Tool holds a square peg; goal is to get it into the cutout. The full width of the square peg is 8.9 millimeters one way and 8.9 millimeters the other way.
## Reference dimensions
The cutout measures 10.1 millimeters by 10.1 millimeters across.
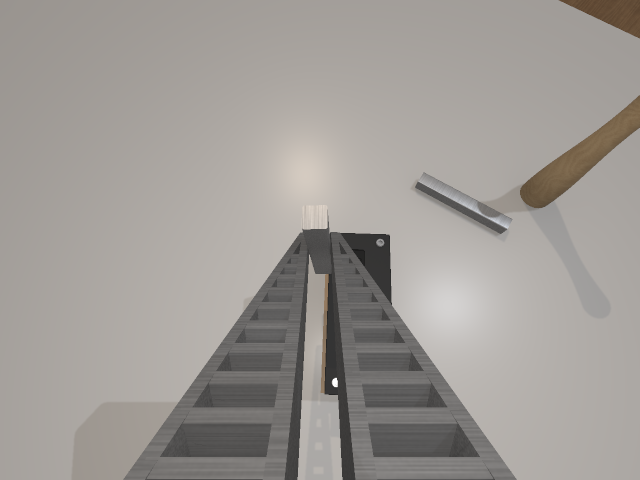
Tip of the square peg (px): (323, 265)
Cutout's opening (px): (355, 258)
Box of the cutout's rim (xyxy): [345, 248, 365, 267]
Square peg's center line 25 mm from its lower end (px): (320, 251)
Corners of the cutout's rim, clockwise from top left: (346, 248), (365, 249), (365, 267), (345, 266)
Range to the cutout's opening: 17.8 cm
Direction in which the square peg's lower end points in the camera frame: [0.06, 0.34, 0.94]
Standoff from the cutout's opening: 3 mm
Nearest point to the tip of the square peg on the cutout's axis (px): (356, 256)
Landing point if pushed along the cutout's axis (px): (323, 267)
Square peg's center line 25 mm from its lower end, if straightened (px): (322, 251)

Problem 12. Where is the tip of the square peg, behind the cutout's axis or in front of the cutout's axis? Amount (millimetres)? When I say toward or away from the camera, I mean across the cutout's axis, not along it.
7 mm in front

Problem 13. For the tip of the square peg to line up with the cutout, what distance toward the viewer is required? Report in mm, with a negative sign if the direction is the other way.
-7

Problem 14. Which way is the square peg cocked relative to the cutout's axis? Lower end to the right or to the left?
Right

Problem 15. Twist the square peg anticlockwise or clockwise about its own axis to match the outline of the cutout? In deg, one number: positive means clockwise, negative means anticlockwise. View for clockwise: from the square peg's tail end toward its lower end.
2
